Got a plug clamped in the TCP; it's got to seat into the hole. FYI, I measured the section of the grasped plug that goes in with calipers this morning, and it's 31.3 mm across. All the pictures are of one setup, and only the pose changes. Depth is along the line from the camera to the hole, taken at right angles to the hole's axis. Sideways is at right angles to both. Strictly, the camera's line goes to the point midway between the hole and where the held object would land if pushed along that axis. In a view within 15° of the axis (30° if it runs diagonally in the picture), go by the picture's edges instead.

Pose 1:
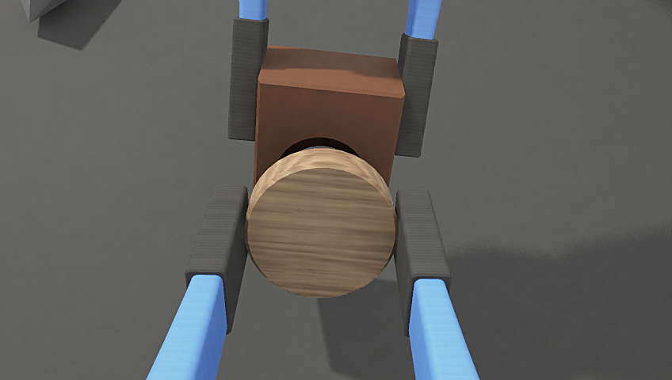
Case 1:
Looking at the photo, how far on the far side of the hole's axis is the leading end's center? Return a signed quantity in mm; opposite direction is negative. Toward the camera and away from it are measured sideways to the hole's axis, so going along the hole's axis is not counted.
0
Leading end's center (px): [320, 184]
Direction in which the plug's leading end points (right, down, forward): [-0.04, -0.41, 0.91]

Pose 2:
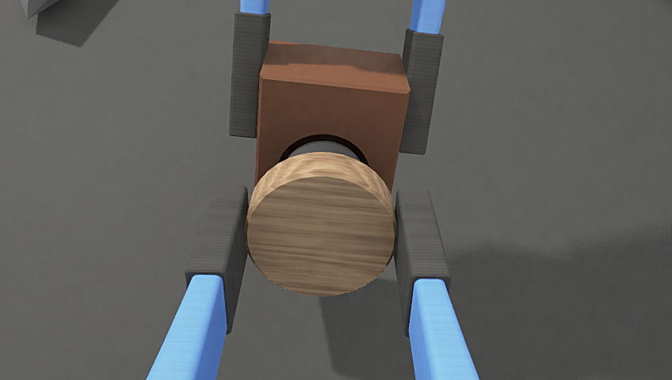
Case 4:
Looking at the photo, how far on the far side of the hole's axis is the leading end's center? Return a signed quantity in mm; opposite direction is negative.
0
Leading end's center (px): [323, 177]
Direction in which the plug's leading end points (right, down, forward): [-0.01, -0.51, 0.86]

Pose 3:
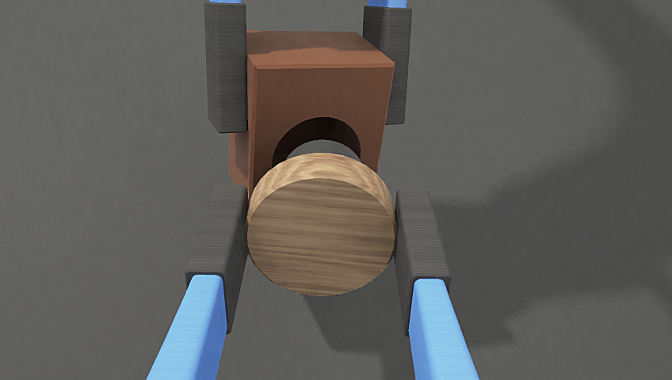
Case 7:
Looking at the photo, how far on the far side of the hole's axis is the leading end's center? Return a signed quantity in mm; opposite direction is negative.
4
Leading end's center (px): [322, 176]
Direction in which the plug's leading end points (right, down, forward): [-0.01, -0.53, 0.85]

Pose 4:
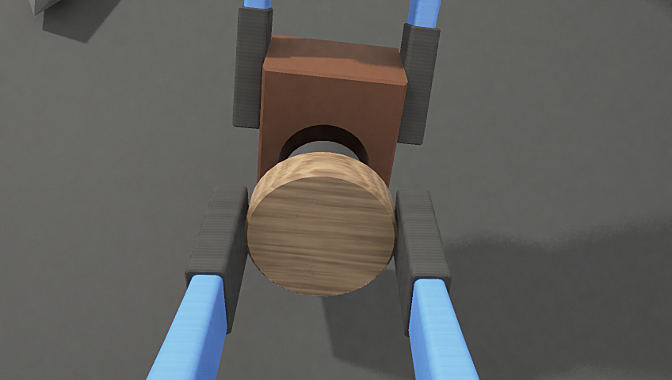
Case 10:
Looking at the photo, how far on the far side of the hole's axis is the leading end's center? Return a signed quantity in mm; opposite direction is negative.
0
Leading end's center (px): [323, 177]
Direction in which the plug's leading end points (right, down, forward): [-0.01, -0.51, 0.86]

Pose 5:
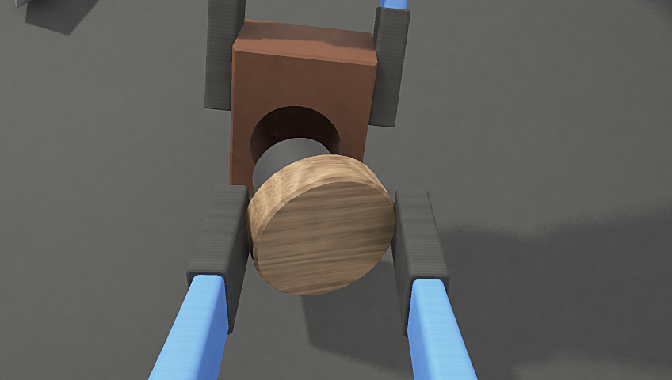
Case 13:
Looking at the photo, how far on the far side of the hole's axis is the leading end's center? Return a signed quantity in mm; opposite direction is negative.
3
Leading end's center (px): [293, 173]
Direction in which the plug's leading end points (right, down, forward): [-0.35, -0.57, 0.75]

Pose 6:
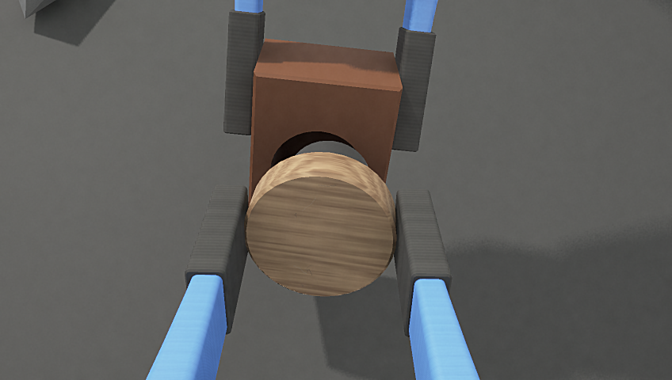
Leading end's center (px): [329, 177]
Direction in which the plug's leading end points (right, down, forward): [0.06, -0.51, 0.86]

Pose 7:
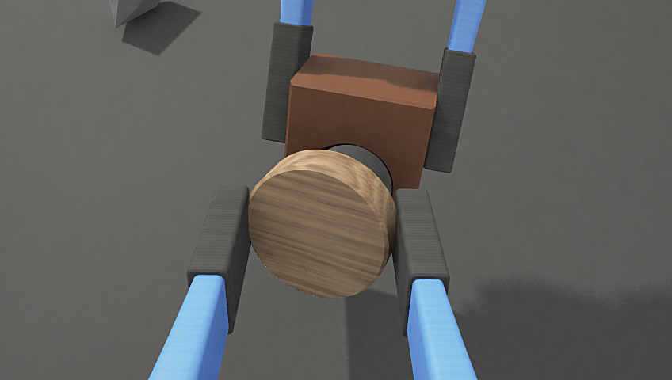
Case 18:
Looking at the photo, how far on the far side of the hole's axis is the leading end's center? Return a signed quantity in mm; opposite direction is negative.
-3
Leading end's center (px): [351, 182]
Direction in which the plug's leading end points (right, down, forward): [0.32, -0.44, 0.84]

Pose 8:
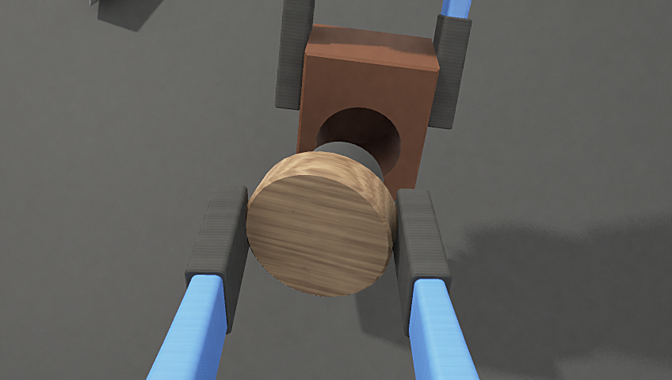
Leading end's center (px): [342, 178]
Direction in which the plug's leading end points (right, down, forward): [0.22, -0.49, 0.84]
